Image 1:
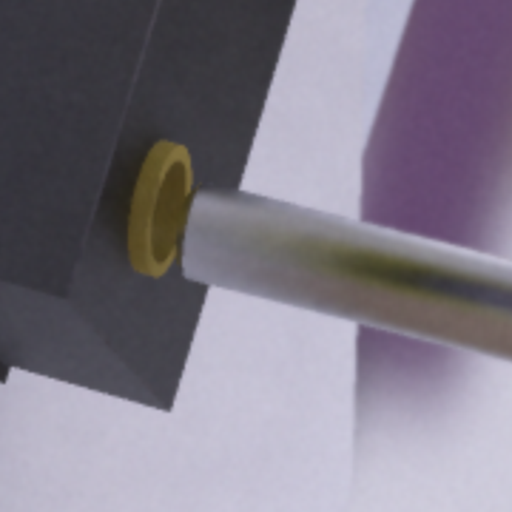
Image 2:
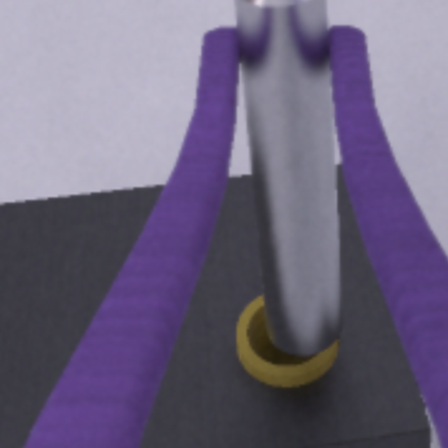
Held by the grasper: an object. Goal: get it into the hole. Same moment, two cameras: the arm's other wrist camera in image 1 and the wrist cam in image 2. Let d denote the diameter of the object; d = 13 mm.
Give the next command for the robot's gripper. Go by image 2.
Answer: Tilt the object's tail end 2.2° to the right, pivoting on its tip. Shift the object 3 mm to the left and 3 mm away from the viewer. Then push it straight in.
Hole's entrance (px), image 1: [169, 212]
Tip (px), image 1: [186, 228]
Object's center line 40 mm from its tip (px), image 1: [470, 301]
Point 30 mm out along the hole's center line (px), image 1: [375, 270]
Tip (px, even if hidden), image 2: [305, 329]
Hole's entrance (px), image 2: [287, 330]
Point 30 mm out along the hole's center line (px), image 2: [283, 199]
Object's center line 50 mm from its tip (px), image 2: [286, 82]
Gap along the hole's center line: 4 mm
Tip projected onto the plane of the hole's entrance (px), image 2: [305, 345]
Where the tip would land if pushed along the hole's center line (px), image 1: [158, 220]
